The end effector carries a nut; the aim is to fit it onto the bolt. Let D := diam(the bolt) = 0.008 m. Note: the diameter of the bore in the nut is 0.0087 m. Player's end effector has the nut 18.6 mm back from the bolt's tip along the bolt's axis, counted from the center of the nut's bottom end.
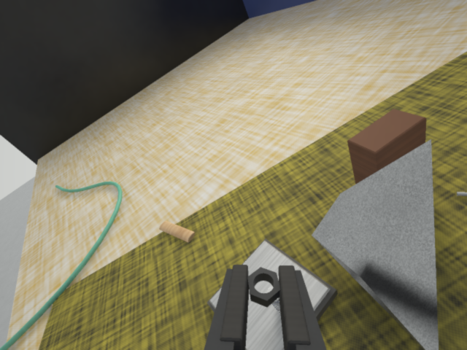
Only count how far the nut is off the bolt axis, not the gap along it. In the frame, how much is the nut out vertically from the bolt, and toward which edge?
6.7 mm, toward the bottom edge
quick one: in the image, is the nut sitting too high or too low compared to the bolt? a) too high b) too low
b
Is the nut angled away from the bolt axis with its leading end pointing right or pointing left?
Left
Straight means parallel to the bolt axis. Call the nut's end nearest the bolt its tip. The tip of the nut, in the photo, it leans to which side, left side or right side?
left
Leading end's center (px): (263, 290)
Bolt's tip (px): (273, 293)
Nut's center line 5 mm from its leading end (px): (263, 284)
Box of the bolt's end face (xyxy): [266, 285, 280, 301]
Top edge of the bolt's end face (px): (272, 286)
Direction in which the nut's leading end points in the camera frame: [0.07, 0.76, 0.64]
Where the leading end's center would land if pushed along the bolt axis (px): (277, 306)
